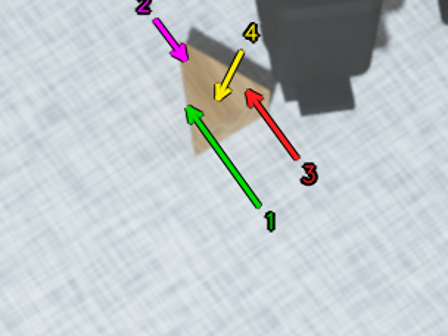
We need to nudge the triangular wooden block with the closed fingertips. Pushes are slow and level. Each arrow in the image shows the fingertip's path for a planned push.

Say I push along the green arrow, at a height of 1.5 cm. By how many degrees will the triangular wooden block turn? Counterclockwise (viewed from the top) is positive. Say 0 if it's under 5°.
-40
